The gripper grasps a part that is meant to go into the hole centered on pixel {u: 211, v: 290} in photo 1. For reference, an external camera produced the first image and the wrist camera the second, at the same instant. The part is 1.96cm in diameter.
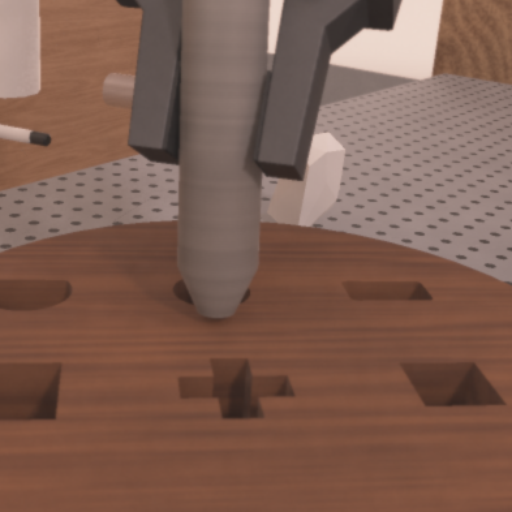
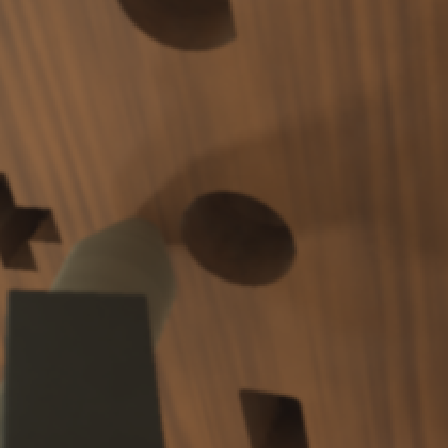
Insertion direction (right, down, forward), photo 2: [0.45, -0.57, 0.69]
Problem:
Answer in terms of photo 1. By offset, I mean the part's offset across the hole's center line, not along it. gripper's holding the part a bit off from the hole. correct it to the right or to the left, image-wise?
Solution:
to the left
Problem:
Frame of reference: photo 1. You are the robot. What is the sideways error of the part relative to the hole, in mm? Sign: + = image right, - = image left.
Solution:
+1.4 mm
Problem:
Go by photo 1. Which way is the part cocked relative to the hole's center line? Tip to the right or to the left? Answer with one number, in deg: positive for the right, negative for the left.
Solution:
1
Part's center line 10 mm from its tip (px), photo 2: [123, 272]
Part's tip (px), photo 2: [138, 237]
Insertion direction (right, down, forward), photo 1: [-0.06, 0.93, 0.38]
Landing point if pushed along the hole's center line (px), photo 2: [144, 229]
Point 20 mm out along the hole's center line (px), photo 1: [215, 219]
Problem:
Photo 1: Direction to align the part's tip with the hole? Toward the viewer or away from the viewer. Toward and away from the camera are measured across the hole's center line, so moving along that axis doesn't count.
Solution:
Away
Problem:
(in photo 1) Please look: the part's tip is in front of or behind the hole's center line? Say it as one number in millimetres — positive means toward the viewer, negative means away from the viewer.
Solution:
17.4
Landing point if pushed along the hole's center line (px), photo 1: [215, 320]
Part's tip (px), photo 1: [216, 311]
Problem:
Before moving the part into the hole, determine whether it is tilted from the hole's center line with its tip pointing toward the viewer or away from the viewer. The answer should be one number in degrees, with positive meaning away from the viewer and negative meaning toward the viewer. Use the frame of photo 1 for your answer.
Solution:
-7
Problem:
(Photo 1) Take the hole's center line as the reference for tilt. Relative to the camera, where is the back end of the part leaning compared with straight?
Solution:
Away from the camera
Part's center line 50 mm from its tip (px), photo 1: [222, 105]
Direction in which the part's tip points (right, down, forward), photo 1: [-0.03, 0.97, 0.26]
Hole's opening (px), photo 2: [236, 240]
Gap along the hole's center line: 2.5 mm
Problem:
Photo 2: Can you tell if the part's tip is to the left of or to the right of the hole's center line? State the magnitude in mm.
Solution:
Left, 14.9 mm
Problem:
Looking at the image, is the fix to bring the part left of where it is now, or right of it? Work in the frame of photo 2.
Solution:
The fix is to bring it right.
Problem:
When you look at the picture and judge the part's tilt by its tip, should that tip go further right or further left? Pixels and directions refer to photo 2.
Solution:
The tip should go further right.
